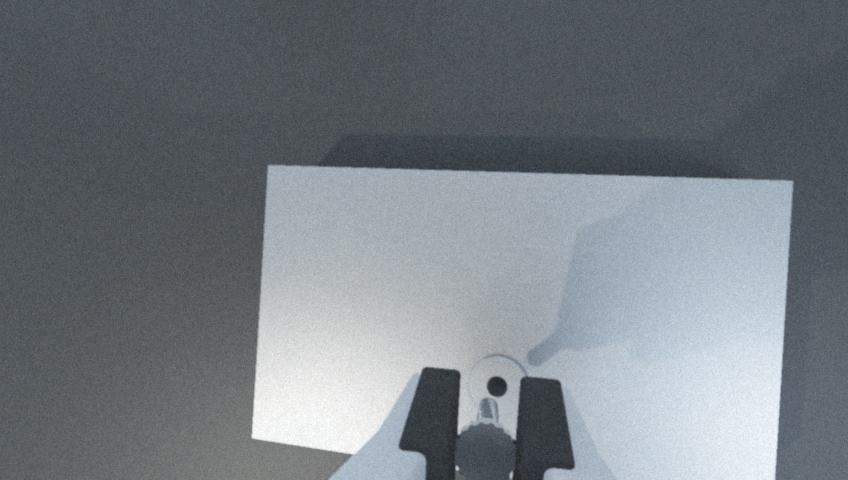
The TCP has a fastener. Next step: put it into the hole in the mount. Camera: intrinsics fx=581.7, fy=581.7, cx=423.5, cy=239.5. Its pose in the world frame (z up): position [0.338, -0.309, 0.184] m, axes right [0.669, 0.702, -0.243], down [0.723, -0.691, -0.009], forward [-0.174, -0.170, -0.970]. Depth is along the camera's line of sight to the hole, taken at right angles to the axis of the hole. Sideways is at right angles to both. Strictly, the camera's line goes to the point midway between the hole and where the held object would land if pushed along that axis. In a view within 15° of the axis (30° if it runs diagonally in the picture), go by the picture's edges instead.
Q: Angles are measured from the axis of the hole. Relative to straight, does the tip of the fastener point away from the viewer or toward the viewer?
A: away
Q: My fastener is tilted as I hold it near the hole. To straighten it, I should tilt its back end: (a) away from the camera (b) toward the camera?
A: a
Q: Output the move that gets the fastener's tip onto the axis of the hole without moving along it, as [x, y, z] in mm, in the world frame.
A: [-0.5, 0.6, 0.0]
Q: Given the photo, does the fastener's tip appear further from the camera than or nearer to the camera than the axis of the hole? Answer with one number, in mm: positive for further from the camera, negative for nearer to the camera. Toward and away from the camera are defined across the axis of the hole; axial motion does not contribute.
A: 0.8
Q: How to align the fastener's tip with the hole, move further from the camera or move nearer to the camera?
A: Nearer
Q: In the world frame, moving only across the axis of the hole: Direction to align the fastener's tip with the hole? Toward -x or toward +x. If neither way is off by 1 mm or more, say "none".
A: none
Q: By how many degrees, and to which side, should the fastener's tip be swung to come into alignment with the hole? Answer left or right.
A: 5 degrees, right
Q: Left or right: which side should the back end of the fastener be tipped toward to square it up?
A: Left
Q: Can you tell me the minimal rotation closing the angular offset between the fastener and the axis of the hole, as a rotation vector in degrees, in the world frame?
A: [7, -3, 0]
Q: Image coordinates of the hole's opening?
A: [497, 386]
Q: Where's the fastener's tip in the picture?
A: [488, 406]
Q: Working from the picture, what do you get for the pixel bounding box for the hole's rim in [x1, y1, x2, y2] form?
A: [486, 376, 507, 397]
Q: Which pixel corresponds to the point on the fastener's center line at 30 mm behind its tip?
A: [485, 451]
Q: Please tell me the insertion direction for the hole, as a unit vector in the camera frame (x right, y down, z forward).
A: [0.24, 0.01, 0.97]
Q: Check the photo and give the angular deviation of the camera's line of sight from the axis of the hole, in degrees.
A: 15°
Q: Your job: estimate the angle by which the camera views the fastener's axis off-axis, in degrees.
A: 13°
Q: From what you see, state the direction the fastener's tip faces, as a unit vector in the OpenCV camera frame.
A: [0.13, 0.06, 0.99]
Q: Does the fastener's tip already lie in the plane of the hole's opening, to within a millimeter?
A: No
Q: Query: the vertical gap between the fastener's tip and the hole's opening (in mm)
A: 13.7 mm
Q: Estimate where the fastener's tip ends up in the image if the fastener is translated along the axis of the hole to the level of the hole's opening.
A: [496, 390]
